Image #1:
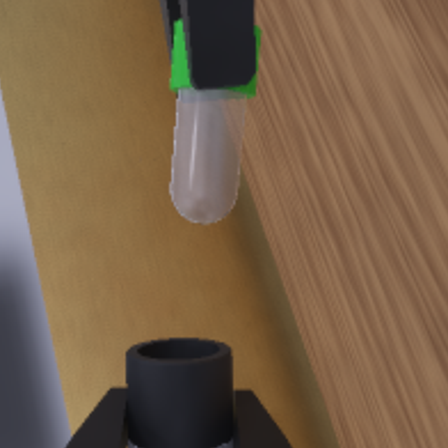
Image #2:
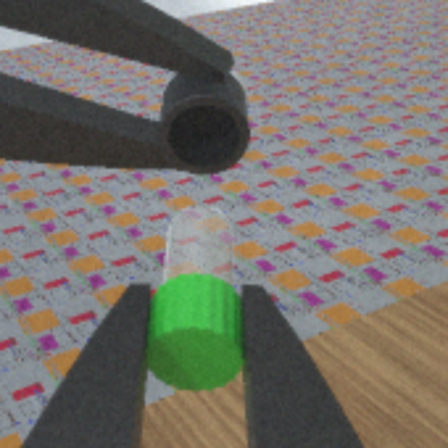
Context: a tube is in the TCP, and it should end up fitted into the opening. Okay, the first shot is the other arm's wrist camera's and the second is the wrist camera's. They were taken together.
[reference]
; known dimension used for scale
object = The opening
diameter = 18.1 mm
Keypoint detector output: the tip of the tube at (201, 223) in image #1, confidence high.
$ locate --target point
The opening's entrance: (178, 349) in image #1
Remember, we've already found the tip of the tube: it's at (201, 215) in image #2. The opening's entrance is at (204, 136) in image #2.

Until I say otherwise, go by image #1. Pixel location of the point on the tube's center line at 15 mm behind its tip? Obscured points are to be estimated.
(207, 152)

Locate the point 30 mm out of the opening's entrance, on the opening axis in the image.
(175, 210)

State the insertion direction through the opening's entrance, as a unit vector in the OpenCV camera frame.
[0.02, 0.99, 0.10]

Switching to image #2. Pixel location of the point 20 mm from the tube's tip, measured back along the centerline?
(198, 279)

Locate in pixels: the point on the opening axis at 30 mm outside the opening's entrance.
(204, 202)

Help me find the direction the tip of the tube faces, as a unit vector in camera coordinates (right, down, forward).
[0.05, -0.56, 0.83]

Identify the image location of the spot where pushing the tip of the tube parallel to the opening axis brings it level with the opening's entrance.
(201, 155)

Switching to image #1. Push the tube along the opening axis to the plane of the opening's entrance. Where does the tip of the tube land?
(203, 348)

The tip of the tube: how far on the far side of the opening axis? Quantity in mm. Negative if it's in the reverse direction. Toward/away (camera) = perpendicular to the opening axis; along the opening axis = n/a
0.2

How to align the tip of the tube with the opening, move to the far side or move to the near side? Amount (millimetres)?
Near side, 0.2 mm

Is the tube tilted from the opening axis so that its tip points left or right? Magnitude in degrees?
Left, 6 degrees

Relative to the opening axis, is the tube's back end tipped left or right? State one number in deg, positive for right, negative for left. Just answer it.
6

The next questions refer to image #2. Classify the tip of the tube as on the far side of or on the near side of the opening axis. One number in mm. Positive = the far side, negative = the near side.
5.4

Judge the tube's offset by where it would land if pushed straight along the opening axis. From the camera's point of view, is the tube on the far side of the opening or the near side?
The far side

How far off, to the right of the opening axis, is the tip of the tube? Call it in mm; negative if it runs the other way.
-0.6

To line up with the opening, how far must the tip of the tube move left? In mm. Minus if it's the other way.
-0.6
